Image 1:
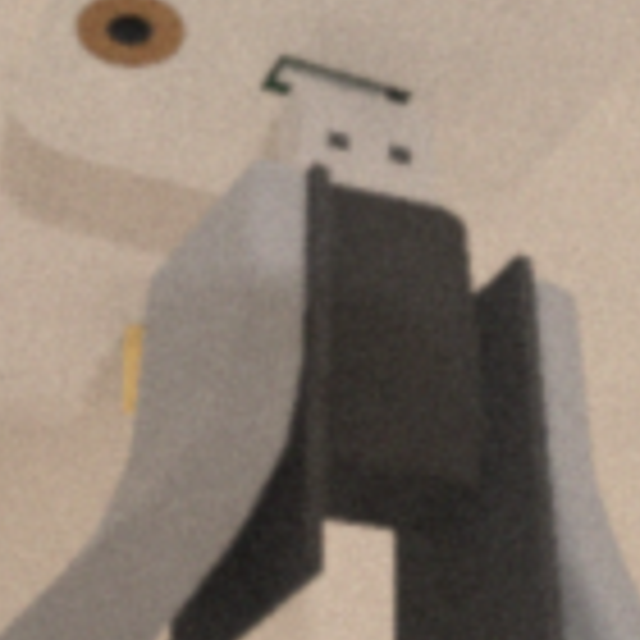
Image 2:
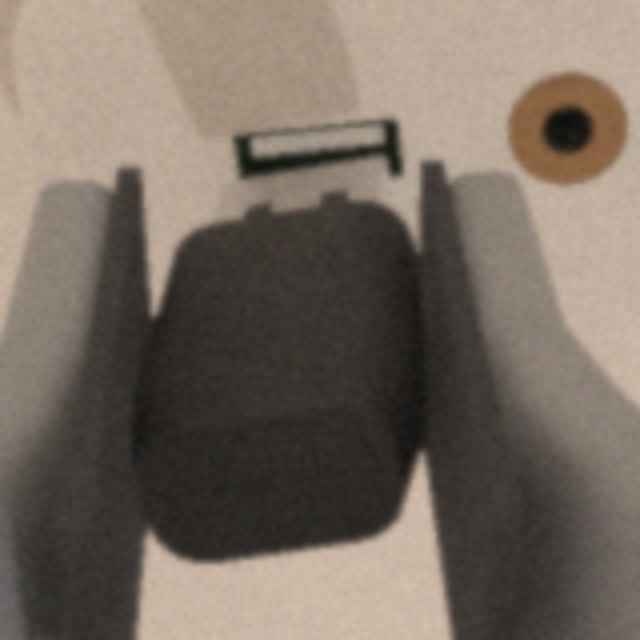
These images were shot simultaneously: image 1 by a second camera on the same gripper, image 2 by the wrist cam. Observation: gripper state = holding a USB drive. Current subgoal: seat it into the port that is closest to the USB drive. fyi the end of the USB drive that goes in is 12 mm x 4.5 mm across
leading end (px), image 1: [356, 111]
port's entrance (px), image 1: [336, 90]
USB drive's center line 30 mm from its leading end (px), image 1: [372, 428]
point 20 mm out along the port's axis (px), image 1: [343, 286]
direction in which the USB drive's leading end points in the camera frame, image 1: [-0.03, -0.78, 0.62]
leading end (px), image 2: [308, 196]
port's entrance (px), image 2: [318, 155]
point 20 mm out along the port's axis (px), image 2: [303, 283]
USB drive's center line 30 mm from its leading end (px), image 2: [277, 428]
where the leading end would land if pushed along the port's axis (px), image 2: [310, 178]
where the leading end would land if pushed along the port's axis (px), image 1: [354, 81]
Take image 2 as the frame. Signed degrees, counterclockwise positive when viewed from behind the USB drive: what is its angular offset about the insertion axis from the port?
+4
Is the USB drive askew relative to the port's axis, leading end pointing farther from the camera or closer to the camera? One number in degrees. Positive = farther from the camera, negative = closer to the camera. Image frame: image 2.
0
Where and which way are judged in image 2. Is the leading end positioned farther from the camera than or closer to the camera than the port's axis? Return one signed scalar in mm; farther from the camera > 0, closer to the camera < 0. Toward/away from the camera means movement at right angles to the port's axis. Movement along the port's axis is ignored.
1.9
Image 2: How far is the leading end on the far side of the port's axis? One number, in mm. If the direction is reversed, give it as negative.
1.9
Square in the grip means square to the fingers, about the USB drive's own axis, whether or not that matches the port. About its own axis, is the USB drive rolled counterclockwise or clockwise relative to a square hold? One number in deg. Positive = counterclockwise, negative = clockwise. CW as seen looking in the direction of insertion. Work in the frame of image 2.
11
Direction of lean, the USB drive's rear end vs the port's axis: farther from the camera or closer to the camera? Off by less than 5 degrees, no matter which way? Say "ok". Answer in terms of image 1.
ok
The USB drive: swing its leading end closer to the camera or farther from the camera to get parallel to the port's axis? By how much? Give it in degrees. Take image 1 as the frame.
0 degrees
